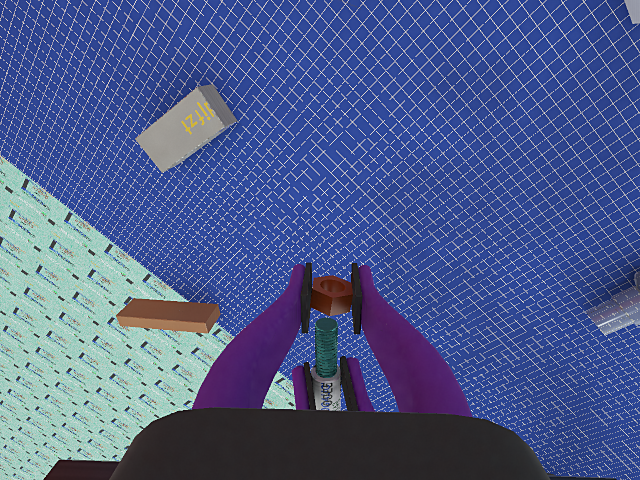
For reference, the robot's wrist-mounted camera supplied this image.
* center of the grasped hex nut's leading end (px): (329, 303)
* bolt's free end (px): (326, 323)
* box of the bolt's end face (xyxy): [315, 317, 337, 330]
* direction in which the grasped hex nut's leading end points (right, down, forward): [-0.13, 0.92, 0.37]
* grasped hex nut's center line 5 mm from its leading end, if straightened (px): (329, 293)

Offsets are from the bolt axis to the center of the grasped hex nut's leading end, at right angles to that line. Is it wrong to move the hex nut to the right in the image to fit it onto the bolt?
Yes

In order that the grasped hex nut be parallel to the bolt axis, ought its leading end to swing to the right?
yes

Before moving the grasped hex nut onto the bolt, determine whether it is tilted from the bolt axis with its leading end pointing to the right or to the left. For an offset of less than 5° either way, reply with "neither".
left

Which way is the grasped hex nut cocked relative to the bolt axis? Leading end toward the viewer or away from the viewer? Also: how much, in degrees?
0°

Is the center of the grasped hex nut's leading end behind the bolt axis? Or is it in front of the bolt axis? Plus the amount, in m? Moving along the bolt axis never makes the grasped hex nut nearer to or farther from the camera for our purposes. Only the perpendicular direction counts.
in front, 0.0016 m
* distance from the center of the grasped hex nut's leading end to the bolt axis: 0.0021 m
